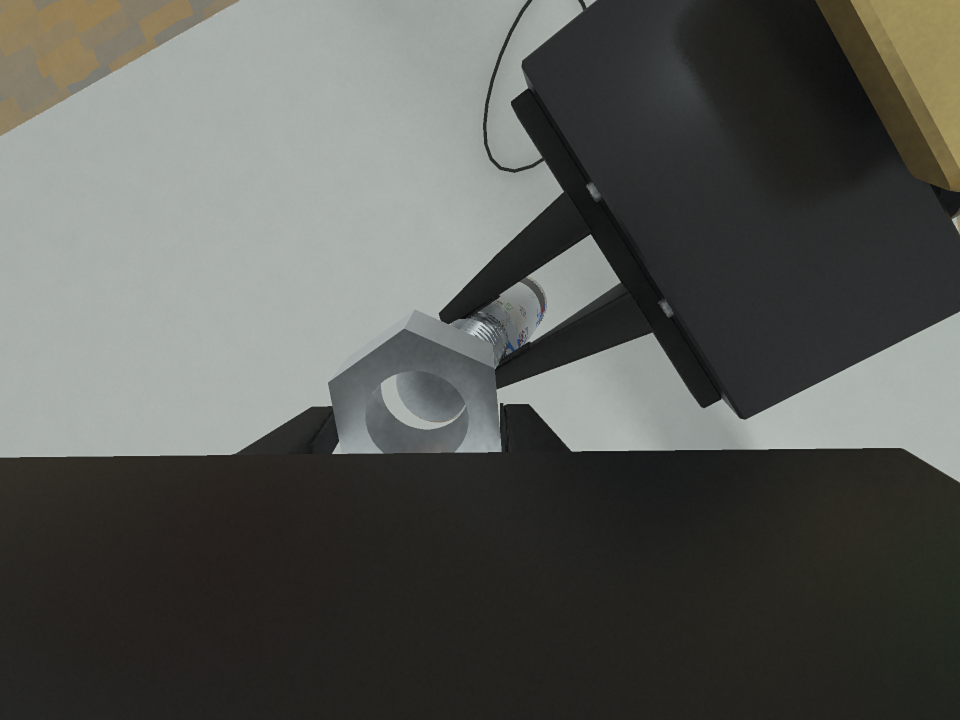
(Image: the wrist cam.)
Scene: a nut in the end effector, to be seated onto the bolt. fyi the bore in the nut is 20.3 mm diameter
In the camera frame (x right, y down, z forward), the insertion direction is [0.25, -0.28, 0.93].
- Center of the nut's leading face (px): [425, 388]
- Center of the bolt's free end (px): [432, 386]
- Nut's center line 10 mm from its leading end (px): [420, 405]
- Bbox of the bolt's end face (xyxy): [397, 350, 468, 421]
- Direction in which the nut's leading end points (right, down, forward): [0.00, -0.31, 0.95]
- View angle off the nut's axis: 22°
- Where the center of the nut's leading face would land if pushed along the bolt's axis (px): [435, 379]

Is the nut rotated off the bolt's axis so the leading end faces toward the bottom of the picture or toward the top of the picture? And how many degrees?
1° up

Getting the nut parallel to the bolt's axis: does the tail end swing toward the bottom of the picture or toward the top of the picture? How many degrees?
1° up

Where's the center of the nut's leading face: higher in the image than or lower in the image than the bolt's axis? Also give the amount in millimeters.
2 mm higher

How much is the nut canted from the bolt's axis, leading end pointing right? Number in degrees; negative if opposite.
-14
